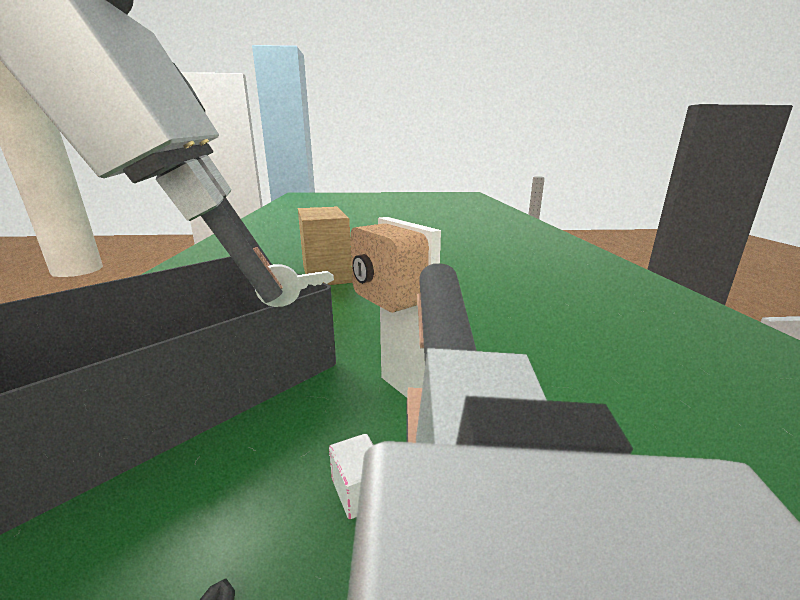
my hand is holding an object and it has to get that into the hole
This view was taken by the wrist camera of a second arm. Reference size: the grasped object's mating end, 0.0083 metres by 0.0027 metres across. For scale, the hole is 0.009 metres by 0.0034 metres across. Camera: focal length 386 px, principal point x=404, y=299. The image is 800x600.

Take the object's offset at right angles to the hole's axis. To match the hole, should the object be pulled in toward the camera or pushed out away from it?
Pulled in
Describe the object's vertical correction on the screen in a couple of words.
Move it up
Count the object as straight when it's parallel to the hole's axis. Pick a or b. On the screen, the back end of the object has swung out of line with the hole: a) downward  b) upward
b
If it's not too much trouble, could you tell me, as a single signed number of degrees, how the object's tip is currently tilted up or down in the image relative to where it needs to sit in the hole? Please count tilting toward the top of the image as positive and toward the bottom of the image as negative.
-3°
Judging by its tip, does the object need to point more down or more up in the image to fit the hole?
up
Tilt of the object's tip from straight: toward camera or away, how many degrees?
Toward, 23°
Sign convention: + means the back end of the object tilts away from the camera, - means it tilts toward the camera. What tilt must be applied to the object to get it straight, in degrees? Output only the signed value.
-23
